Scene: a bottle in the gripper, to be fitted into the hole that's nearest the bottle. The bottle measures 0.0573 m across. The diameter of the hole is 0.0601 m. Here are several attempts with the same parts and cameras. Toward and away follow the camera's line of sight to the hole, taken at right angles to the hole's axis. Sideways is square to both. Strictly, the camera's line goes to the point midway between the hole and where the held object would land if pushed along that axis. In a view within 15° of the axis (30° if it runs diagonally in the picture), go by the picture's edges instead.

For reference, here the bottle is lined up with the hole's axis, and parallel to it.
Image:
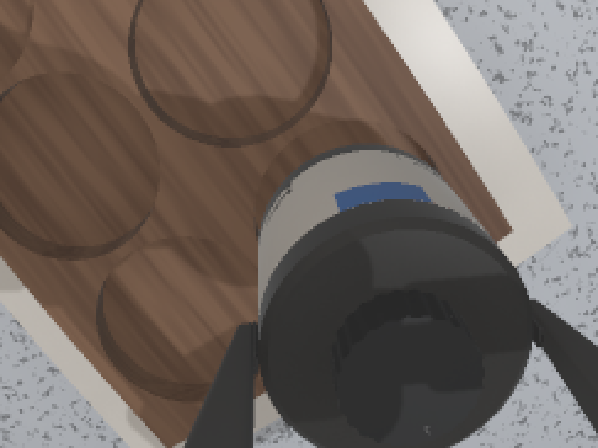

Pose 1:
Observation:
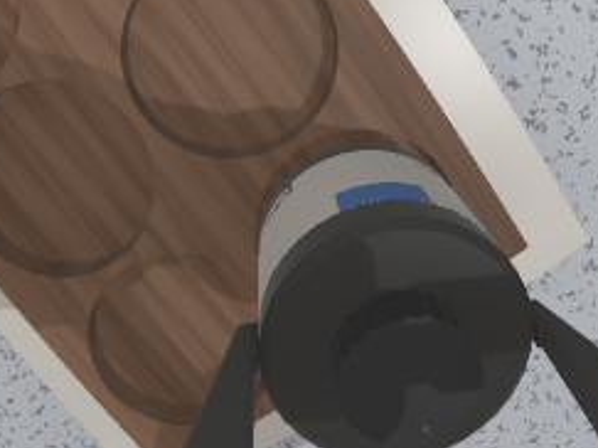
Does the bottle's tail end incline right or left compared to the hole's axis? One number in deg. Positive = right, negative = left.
0

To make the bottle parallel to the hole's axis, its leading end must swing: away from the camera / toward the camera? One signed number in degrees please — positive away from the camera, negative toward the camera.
0
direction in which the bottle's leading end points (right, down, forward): [0.01, -0.23, 0.97]

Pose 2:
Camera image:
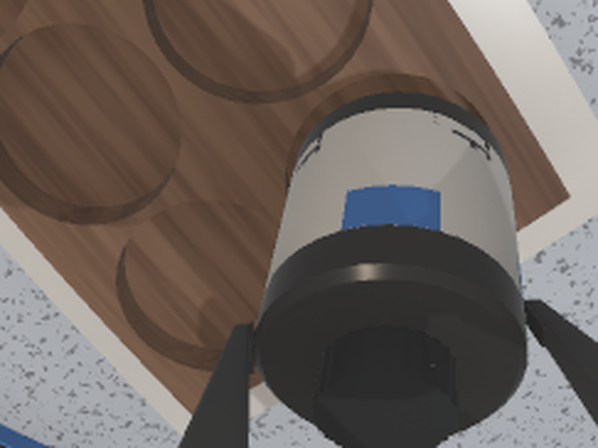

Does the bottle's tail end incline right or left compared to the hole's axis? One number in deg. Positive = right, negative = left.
-11

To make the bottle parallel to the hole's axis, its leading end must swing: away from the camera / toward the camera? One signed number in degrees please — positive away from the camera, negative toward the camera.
12
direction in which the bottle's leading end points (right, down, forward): [0.18, -0.57, 0.80]

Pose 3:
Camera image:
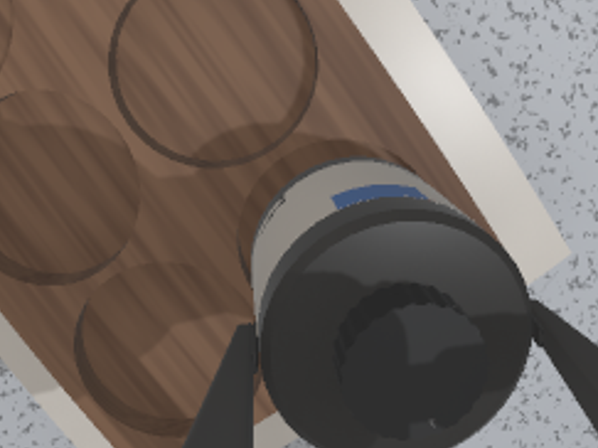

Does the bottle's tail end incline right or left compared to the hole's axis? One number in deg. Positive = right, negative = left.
2
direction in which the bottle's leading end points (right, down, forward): [-0.03, -0.15, 0.99]

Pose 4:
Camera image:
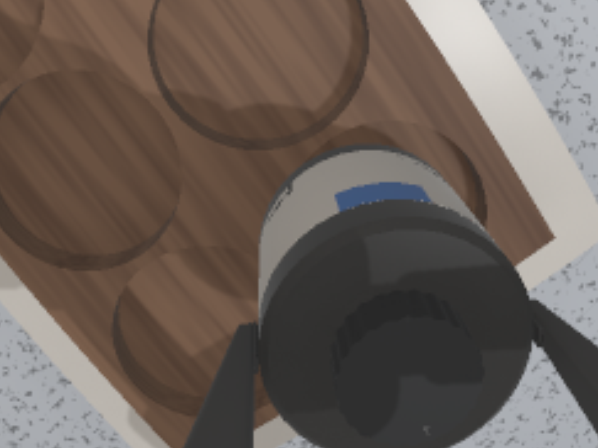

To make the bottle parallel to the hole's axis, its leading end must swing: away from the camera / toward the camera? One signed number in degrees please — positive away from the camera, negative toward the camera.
-1
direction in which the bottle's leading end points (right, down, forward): [0.01, -0.23, 0.97]
